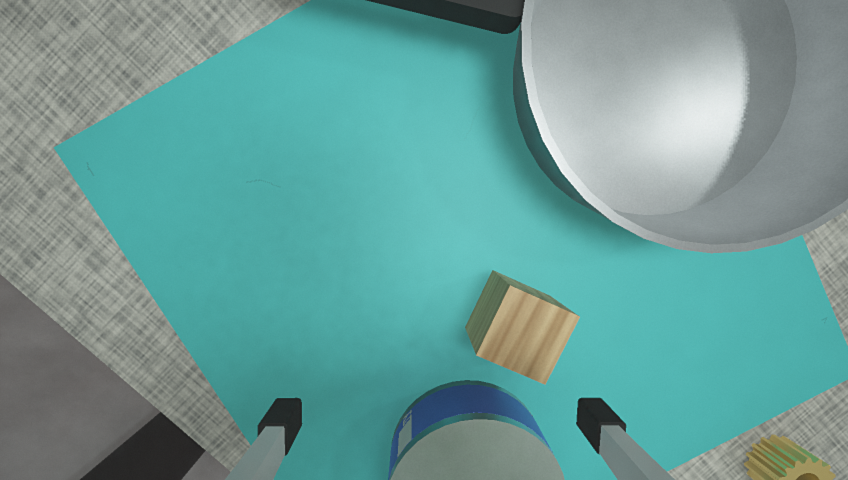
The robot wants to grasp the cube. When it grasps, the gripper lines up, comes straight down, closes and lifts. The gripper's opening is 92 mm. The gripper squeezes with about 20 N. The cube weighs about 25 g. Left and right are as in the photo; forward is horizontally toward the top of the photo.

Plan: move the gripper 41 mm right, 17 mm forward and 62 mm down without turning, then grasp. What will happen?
It's held firmly, and lifts cleanly.
